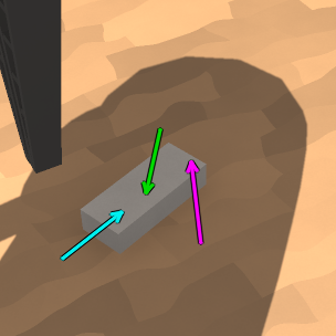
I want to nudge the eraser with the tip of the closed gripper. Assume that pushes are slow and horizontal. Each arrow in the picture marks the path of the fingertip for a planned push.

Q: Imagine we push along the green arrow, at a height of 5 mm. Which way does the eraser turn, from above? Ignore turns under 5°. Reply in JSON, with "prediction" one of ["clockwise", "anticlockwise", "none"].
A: {"prediction": "clockwise"}
